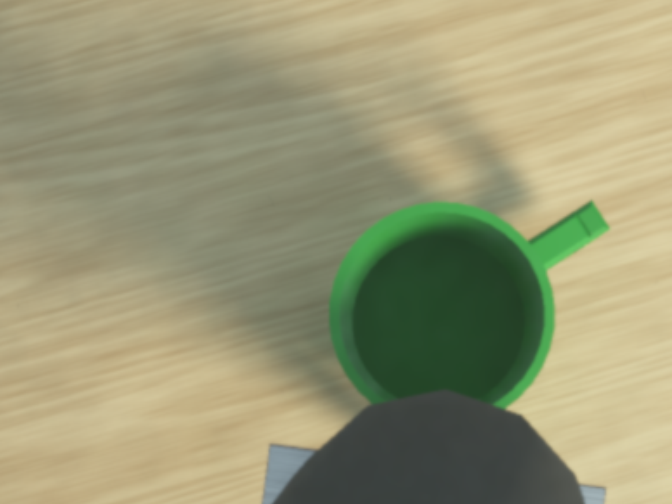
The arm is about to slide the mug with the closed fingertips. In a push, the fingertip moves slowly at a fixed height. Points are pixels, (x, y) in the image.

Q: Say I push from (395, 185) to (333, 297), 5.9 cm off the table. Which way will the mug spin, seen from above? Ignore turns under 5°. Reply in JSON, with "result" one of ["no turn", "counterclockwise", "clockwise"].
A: {"result": "counterclockwise"}
